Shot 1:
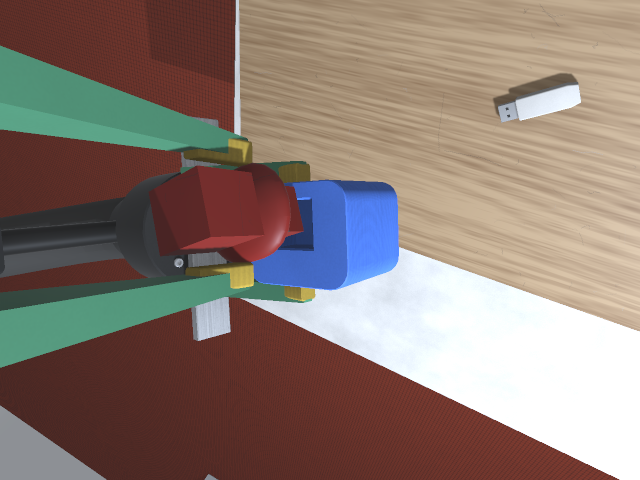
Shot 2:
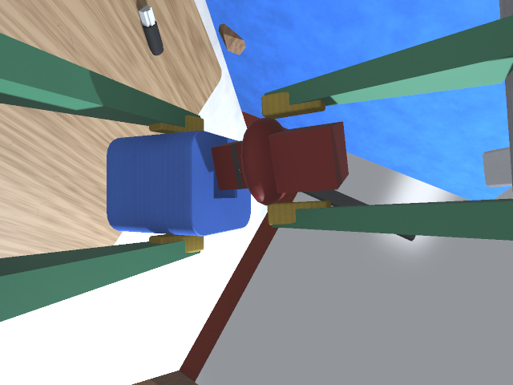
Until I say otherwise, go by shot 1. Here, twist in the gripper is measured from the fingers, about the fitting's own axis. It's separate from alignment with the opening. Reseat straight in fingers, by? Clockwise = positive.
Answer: +15°
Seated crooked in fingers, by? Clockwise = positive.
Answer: -15°
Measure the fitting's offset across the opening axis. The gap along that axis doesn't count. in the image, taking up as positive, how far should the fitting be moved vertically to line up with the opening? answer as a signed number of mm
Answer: -3.9 mm
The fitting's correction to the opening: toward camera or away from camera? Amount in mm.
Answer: Toward camera, 3.0 mm.
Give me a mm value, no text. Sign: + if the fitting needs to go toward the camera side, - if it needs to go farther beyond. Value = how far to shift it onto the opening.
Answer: 3.0
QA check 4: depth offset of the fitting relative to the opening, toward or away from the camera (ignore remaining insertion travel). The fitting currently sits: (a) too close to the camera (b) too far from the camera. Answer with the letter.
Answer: b
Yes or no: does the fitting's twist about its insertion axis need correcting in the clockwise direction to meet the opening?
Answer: Yes
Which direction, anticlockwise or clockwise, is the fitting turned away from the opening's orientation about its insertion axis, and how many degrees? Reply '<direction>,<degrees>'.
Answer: anticlockwise,15
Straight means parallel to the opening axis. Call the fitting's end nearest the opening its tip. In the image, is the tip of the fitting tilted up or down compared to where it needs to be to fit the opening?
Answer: down
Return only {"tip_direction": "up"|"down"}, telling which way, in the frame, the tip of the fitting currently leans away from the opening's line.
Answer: {"tip_direction": "down"}
